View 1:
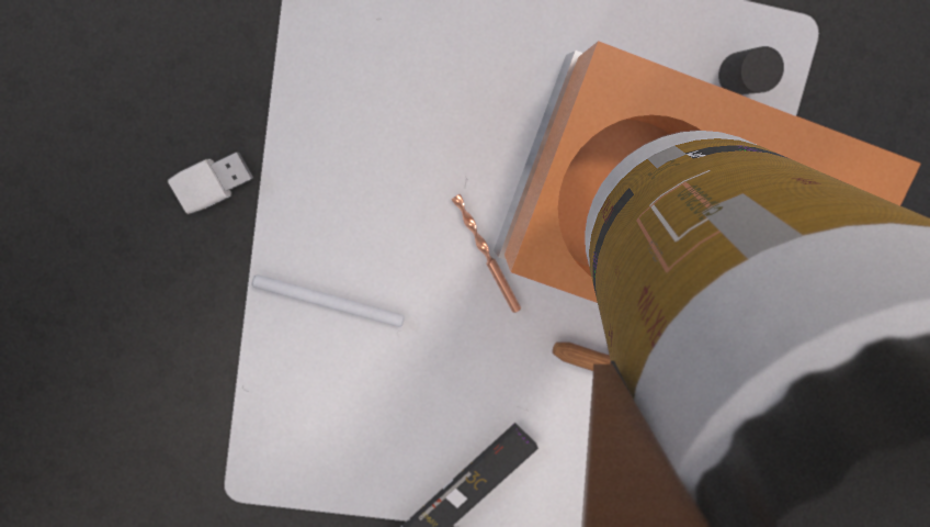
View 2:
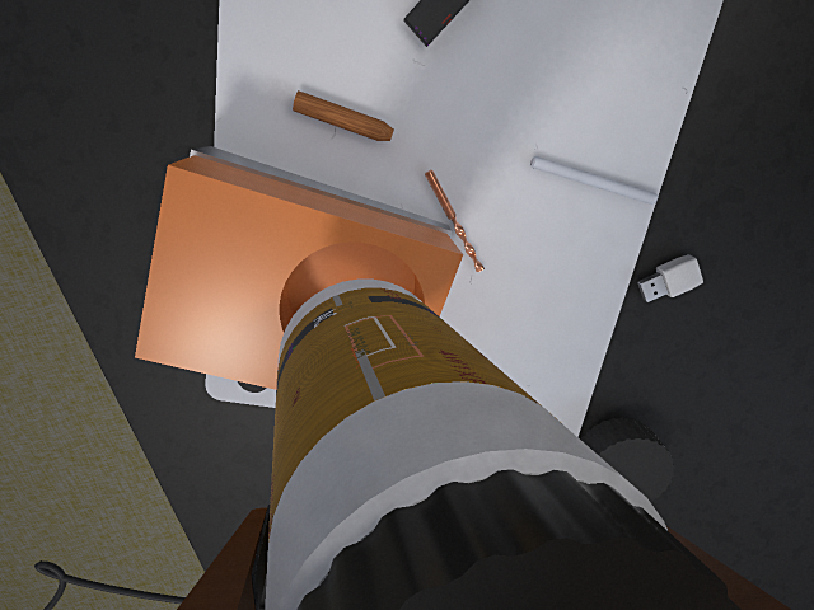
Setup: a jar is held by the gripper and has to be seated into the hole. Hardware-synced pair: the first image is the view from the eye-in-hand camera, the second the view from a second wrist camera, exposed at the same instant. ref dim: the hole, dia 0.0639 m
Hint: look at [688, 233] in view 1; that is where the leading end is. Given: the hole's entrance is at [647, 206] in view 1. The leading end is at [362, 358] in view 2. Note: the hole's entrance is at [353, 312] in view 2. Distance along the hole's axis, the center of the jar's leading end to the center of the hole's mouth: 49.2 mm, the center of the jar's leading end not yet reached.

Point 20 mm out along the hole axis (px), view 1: [664, 212]
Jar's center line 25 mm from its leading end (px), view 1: [711, 262]
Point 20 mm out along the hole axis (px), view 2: [354, 331]
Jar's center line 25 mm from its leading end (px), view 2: [374, 385]
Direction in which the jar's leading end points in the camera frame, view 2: [-0.20, -0.23, 0.95]
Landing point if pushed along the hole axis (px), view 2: [358, 306]
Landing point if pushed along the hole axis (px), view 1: [639, 214]
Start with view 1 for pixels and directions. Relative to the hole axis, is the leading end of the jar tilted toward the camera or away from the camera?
Away
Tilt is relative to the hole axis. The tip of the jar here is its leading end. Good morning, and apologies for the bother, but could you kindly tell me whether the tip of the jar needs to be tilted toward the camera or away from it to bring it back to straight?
Toward
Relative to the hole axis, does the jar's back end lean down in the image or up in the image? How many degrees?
10° down
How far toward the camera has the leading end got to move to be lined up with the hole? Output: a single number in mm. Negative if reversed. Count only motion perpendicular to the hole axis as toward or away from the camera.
-1.5
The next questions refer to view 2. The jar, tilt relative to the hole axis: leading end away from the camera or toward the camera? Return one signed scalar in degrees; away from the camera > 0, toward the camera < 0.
+8
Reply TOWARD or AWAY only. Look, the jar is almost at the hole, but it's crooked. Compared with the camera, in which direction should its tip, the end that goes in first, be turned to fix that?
TOWARD
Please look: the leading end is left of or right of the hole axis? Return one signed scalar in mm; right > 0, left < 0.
+2.6
